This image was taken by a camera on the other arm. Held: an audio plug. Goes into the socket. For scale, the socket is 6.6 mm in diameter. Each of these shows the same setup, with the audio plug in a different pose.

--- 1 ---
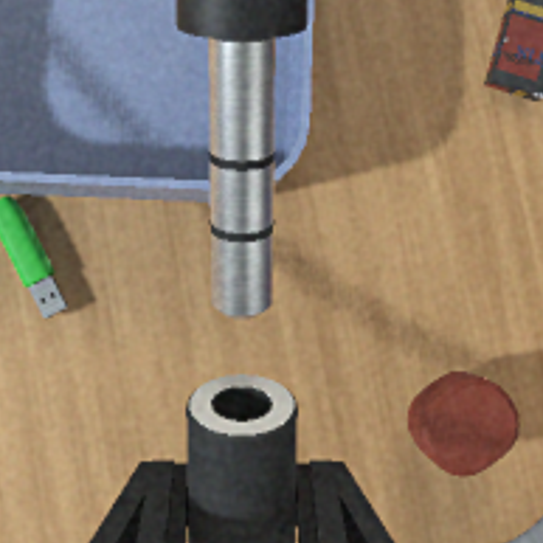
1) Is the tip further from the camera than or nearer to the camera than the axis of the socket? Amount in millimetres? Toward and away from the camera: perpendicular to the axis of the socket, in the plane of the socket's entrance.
0 mm
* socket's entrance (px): (241, 403)

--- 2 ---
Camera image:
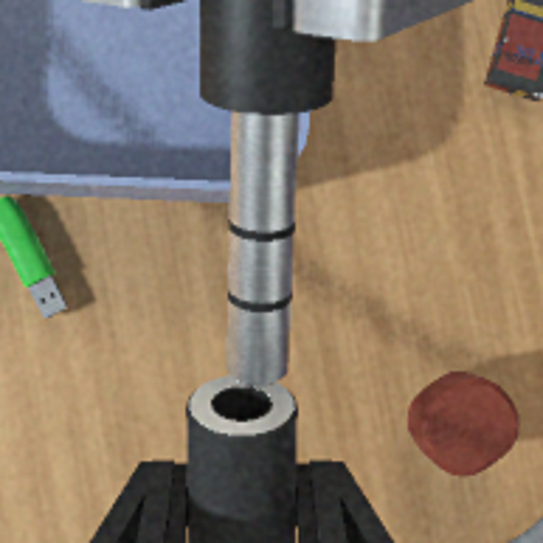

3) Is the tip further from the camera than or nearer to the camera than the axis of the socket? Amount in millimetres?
4 mm nearer
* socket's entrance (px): (241, 403)
